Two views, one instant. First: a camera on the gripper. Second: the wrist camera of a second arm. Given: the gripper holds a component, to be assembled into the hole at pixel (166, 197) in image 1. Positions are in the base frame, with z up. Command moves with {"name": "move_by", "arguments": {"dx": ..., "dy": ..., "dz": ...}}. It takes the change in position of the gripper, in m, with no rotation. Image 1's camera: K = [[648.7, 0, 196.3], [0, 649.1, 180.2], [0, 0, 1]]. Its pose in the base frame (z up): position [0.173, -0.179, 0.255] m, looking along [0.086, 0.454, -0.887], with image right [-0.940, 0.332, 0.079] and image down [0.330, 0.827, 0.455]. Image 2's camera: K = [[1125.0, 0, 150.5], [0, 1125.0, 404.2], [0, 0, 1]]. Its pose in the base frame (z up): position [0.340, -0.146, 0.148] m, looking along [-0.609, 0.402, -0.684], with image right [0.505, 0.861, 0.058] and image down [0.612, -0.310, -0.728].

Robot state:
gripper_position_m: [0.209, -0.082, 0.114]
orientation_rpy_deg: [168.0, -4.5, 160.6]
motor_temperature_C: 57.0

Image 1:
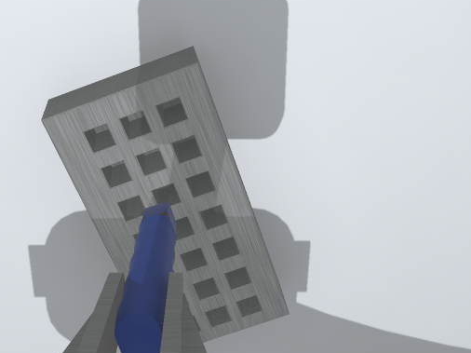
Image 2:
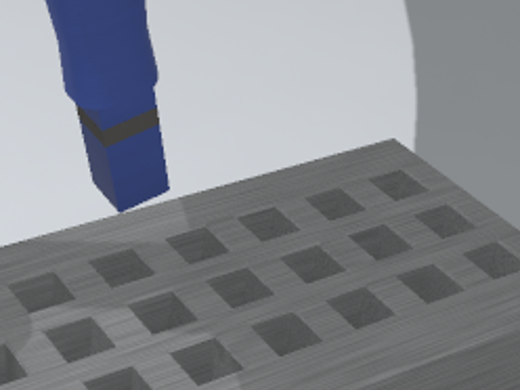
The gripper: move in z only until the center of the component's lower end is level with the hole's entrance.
{"name": "move_by", "arguments": {"dx": 0.000, "dy": 0.000, "dz": -0.028}}
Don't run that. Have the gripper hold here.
{"name": "move_by", "arguments": {"dx": 0.000, "dy": 0.000, "dz": 0.000}}
